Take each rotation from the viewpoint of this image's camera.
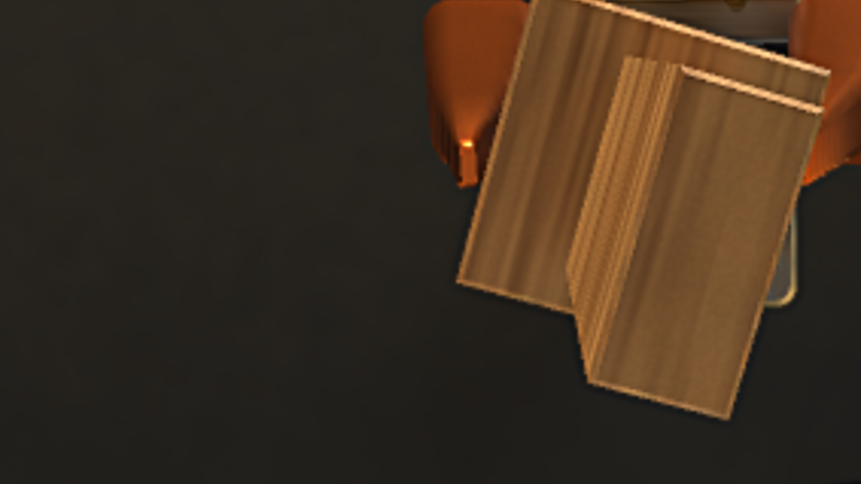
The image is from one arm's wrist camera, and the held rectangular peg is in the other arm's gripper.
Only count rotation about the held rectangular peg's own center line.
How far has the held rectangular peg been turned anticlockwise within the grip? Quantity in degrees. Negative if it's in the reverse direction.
-17
